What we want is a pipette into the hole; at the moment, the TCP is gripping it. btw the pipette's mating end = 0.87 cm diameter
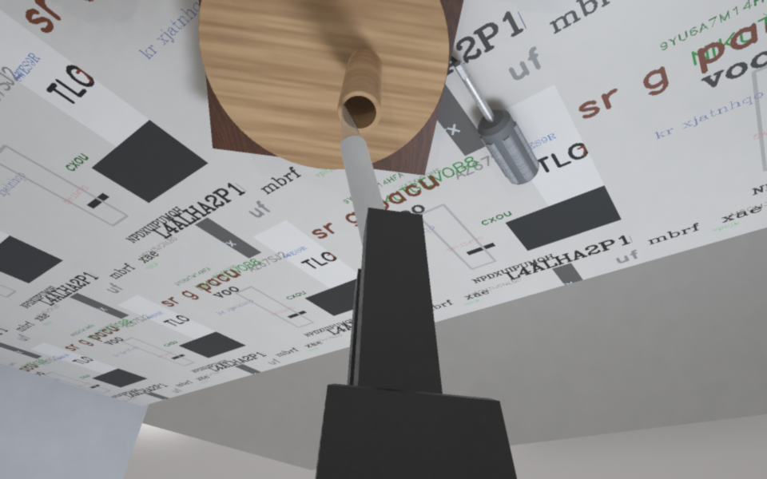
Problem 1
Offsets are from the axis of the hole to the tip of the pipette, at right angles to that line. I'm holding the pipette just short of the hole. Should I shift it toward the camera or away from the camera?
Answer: I should shift it away from the camera.
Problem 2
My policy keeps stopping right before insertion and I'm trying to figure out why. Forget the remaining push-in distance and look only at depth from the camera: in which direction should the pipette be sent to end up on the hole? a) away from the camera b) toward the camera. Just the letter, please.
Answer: a
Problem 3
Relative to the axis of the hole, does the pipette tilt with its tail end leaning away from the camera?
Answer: Yes
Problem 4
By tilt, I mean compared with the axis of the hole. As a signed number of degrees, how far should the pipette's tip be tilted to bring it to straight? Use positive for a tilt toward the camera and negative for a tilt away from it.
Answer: -9.3°
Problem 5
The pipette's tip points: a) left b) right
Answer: a
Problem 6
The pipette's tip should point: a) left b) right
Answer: b
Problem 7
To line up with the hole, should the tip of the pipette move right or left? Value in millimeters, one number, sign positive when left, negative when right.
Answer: -6.5
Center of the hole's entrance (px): (359, 112)
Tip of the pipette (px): (343, 107)
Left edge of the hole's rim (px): (342, 109)
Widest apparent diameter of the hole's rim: 34 px
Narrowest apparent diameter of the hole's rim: 32 px
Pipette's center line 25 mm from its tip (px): (353, 145)
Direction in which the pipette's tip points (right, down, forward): [-0.20, -0.74, 0.64]
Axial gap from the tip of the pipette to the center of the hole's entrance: 0.4 mm
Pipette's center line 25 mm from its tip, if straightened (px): (337, 134)
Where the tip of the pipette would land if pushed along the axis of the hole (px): (343, 107)
